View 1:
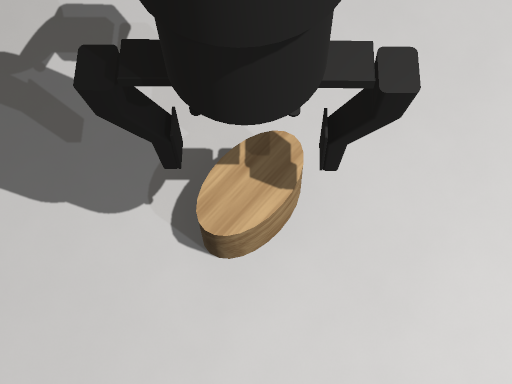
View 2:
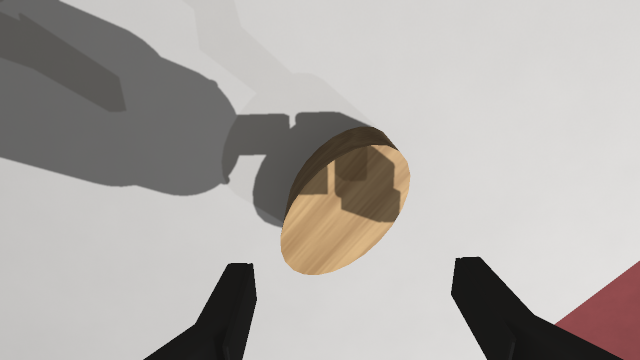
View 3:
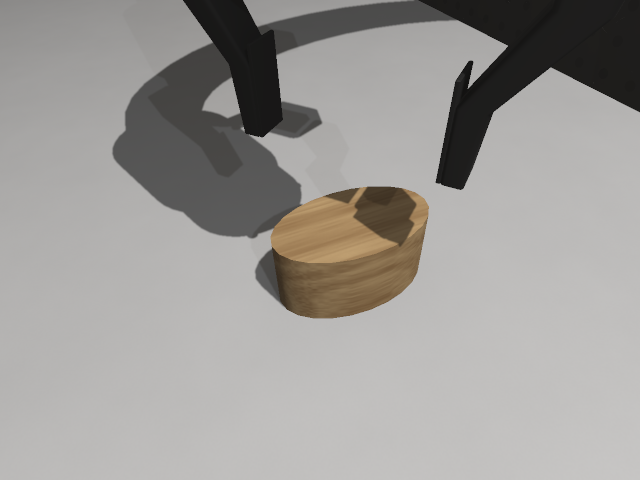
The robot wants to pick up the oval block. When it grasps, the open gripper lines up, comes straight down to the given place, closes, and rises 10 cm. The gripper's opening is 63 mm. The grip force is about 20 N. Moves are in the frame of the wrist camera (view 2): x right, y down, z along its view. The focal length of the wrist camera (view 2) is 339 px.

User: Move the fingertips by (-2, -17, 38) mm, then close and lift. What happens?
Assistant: It's held firmly, and lifts cleanly.
